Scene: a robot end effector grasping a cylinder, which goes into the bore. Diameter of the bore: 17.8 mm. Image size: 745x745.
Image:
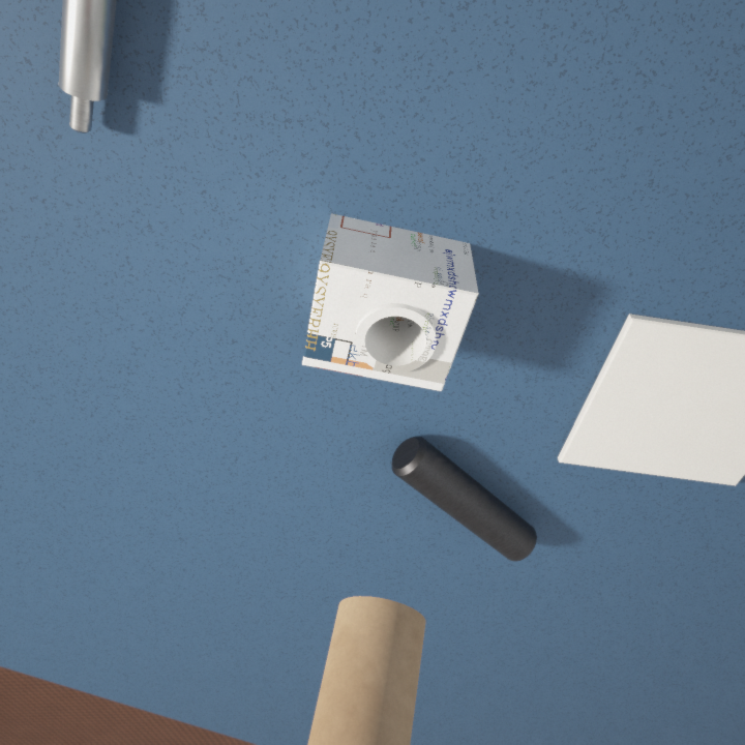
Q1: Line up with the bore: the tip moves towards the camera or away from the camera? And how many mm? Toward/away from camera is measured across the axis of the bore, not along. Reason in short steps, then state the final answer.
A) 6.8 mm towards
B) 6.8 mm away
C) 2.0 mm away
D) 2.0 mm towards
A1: Tip at (382, 614), bore at (395, 341)
Gap along the axis ≈ 84.7 mm
Pushed straight in, it lands at (391, 336)
Its miss has a component of 5.5 px towards the camera
Scale that way ≈ 2.82 px/mm
Offset = 5.5 / 2.82 = 2.0 mm
Final answer: C

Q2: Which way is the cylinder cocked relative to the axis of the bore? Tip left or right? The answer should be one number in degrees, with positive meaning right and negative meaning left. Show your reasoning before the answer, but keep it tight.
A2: Tip at (382, 614)
10 mm back along its center line: (371, 674)
If it were straight, that would be at (380, 671)
The difference has a component of 8.6 px left
At about 6.04 px/mm, that's 8.6 / 6.04 = 1.4 mm
Its back end leans asin(1.4 / 10) = 8° that way, so its tip points right
Final answer: 8

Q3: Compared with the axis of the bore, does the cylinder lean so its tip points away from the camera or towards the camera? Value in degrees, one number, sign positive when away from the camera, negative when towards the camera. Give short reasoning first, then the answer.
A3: Tip at (382, 614)
10 mm back along its center line: (371, 674)
If it were straight, that would be at (380, 671)
The difference has a component of 4.9 px away from the camera
At about 2.77 px/mm, that's 4.9 / 2.77 = 1.8 mm
Its back end leans asin(1.8 / 10) = 10° that way, so its tip points towards the camera
Final answer: -10

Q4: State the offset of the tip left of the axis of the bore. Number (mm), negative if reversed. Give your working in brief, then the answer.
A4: Tip at (382, 614), bore at (395, 341)
Gap along the axis ≈ 84.7 mm
Pushed straight in, it lands at (391, 336)
Its miss has a component of 3.7 px left
Scale that way ≈ 3.47 px/mm
Offset = 3.7 / 3.47 = 1.1 mm
Final answer: 1.1
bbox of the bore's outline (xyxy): [364, 316, 425, 365]
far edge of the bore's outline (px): (394, 365)
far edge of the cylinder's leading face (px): (382, 628)
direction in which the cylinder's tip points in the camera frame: [0.19, -0.75, 0.64]
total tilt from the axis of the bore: 13°
